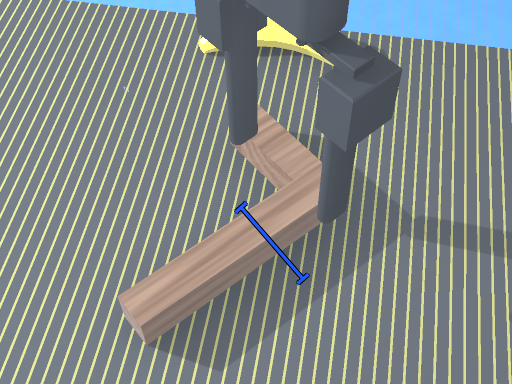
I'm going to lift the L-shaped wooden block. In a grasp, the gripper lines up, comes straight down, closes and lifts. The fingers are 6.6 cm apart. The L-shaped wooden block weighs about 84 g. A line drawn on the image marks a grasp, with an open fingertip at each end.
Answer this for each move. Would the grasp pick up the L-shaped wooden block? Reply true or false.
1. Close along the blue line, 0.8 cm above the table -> true
